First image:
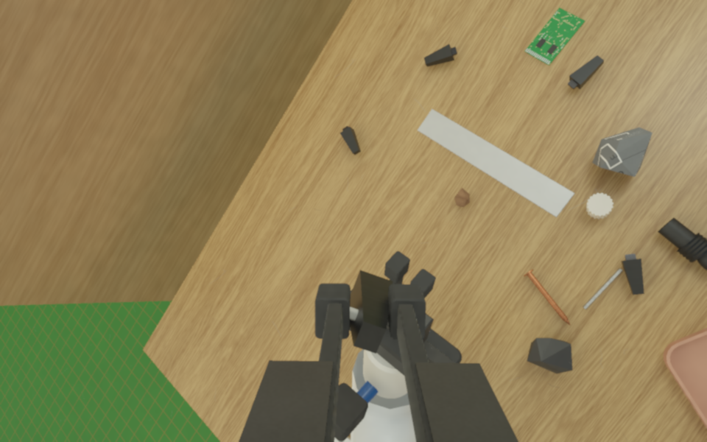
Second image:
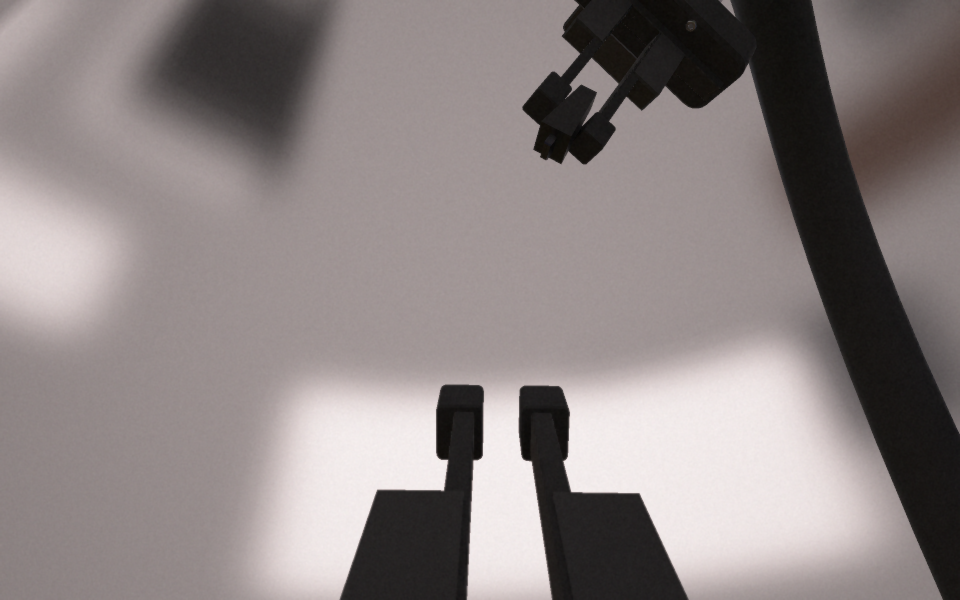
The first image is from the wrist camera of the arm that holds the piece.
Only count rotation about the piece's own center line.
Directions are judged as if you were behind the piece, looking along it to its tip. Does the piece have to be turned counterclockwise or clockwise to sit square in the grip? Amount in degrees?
counterclockwise, 19°
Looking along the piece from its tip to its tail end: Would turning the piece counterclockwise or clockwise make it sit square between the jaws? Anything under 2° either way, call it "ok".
clockwise
